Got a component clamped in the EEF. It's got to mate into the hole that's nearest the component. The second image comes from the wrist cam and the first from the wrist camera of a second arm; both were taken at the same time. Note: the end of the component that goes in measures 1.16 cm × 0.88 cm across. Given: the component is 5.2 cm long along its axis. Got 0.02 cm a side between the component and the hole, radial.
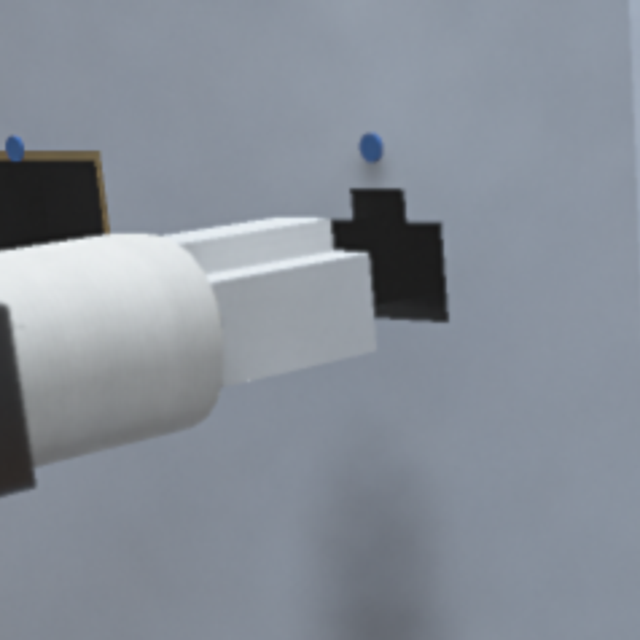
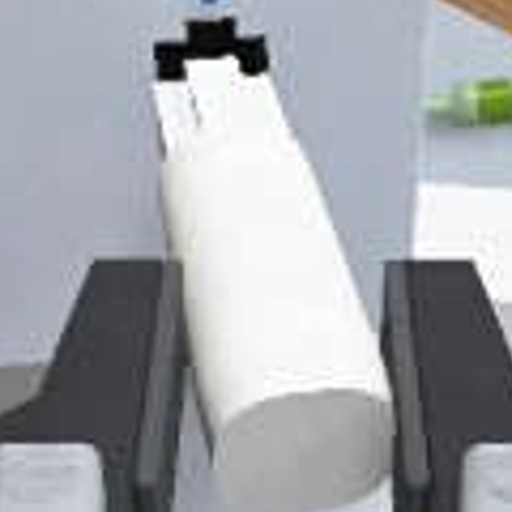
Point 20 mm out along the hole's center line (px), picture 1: x=172, y=311
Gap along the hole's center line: 6 mm
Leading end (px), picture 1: x=313, y=298
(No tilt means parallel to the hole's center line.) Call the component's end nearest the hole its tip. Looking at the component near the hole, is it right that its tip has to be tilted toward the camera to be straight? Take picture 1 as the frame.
Yes
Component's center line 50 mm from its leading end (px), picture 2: x=302, y=434
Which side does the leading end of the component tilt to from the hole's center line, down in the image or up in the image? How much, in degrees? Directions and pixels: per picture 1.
0°
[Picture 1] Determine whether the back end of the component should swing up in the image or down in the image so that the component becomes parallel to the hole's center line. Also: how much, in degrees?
0°
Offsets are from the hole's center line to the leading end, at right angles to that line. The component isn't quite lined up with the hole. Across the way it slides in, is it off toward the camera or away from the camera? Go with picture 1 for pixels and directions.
away
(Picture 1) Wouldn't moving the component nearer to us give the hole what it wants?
Yes
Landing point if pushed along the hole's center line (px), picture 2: x=205, y=78
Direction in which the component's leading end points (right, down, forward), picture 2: [-0.18, -0.59, 0.79]
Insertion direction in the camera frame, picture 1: [0.63, -0.31, 0.71]
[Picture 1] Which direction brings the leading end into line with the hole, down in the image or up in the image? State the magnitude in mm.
Up, 1 mm
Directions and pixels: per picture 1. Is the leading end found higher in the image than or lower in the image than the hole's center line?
Lower
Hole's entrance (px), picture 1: x=383, y=270
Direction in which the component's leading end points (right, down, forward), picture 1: [0.61, -0.31, 0.73]
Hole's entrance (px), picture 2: x=211, y=68
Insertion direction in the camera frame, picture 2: [-0.15, -0.59, 0.79]
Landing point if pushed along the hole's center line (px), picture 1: x=377, y=285
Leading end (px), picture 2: x=211, y=107
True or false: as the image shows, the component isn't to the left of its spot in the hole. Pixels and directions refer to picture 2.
False
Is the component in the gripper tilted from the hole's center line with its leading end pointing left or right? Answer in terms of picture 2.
Left
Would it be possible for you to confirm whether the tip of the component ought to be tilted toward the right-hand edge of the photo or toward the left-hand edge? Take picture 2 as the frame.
It ought to be tilted toward the right-hand edge.
